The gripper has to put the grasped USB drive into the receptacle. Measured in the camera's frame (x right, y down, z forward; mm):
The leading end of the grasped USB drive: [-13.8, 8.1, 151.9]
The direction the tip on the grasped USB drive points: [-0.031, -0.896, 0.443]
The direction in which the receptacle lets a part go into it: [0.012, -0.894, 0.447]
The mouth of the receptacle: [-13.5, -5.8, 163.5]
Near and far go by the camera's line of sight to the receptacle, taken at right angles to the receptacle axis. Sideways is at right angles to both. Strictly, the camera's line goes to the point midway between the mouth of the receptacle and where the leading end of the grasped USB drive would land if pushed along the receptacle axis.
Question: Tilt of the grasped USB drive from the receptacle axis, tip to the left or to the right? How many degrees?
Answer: 2 deg left
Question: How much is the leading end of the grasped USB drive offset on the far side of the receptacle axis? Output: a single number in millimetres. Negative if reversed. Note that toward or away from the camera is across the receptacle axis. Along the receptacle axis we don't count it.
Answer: -4.1
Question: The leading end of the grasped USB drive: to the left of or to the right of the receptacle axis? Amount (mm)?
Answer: 0.5 mm left
